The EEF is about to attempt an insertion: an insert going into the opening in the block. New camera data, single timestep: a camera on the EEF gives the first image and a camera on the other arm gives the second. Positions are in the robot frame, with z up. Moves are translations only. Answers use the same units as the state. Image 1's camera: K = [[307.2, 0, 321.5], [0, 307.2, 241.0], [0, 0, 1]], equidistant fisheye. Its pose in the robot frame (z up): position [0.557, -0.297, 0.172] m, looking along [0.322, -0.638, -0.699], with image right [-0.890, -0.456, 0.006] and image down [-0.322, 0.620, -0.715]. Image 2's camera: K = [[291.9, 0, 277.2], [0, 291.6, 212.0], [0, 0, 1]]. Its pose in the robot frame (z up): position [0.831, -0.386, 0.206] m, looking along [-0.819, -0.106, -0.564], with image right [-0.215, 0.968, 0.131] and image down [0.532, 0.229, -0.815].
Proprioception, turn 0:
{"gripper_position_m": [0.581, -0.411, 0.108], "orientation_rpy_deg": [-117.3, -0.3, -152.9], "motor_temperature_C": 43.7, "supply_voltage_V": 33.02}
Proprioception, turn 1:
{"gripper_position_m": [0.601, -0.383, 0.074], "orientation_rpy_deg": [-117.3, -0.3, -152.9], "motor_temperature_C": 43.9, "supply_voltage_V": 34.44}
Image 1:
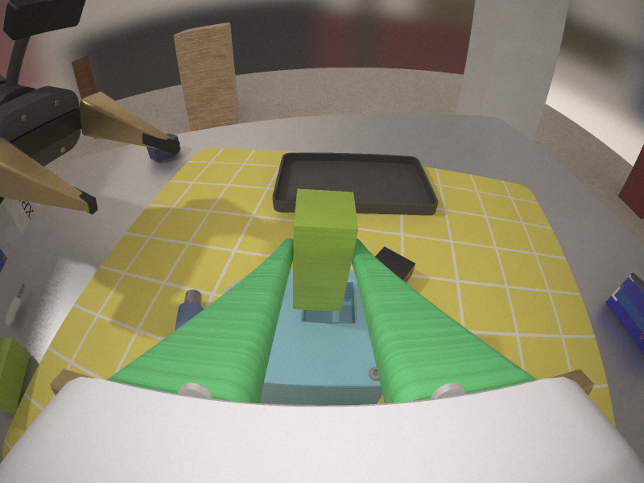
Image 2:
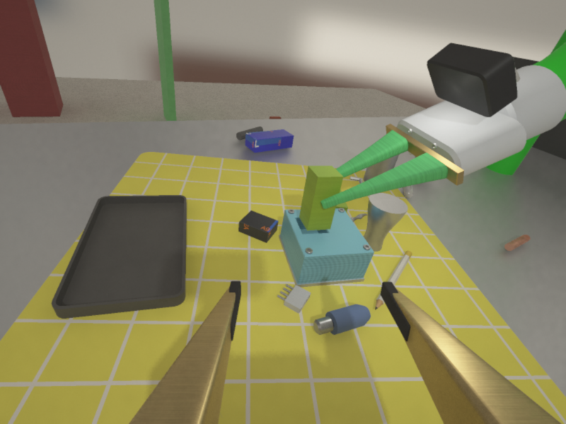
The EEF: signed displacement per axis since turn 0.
[0.020, 0.028, -0.034]

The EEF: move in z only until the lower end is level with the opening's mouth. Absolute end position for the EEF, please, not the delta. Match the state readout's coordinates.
[0.601, -0.383, 0.067]
